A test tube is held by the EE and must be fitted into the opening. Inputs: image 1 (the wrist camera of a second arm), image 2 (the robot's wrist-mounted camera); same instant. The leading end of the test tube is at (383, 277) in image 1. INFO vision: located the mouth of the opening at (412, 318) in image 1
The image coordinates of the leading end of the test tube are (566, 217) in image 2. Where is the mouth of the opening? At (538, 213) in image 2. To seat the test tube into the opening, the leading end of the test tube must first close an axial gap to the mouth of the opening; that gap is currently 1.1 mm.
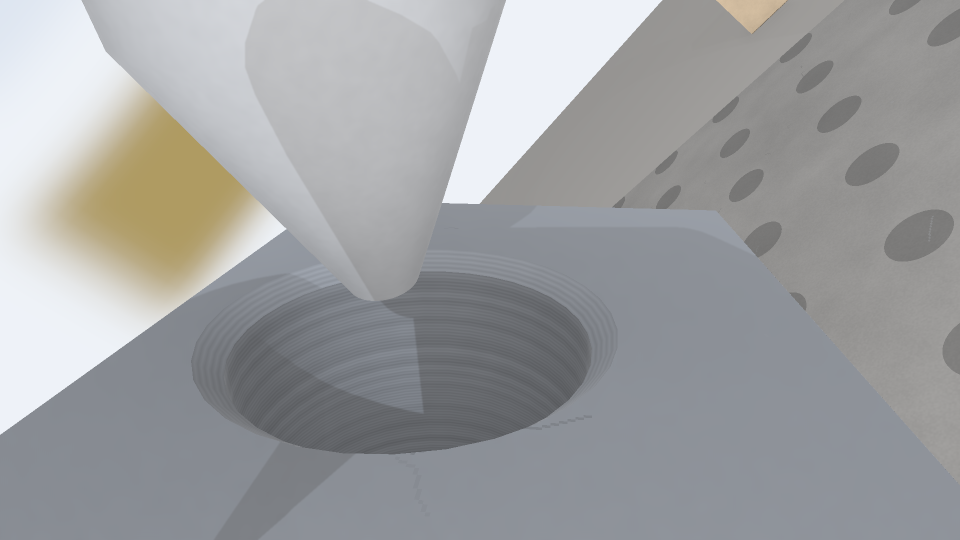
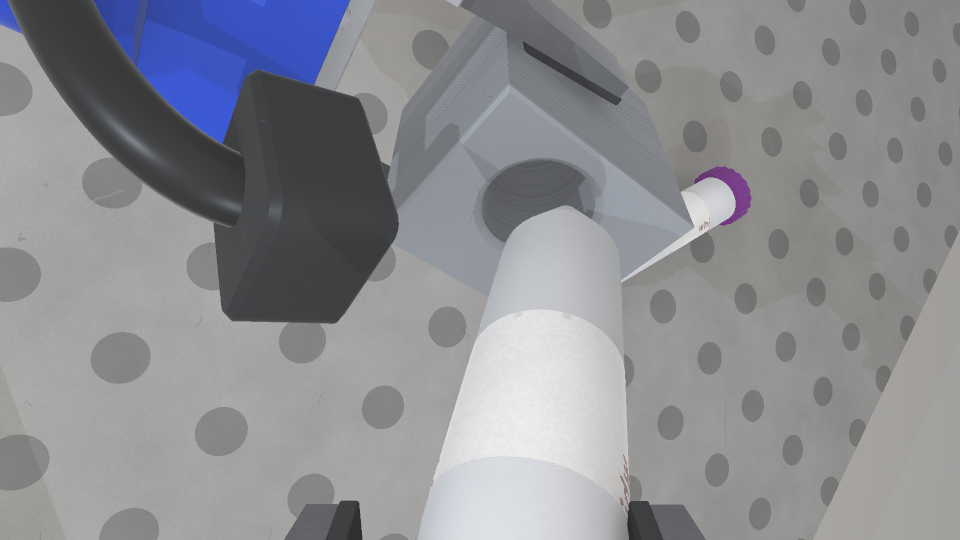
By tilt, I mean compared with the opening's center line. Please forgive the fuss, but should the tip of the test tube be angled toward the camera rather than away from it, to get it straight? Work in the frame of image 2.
Yes
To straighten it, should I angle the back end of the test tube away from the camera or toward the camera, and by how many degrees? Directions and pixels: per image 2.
Away from the camera, 14 degrees
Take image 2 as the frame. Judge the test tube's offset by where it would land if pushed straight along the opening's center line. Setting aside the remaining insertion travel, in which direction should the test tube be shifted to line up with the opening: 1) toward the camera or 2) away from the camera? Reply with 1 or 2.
1
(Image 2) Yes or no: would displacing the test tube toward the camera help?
Yes
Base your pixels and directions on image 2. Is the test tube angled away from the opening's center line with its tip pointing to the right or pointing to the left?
right
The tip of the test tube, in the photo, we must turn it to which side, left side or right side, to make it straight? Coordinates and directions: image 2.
left
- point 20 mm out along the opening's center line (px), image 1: (397, 69)
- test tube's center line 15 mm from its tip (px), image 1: (347, 128)
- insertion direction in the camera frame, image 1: [0.01, 0.93, 0.38]
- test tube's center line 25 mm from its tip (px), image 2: (559, 266)
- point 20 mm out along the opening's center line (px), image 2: (543, 265)
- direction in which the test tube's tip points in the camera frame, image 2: [0.18, -0.53, 0.83]
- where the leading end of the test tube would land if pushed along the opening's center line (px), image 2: (565, 214)
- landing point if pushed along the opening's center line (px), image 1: (384, 288)
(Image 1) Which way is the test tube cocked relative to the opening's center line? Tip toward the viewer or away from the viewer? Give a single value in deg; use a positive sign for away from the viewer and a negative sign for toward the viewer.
14
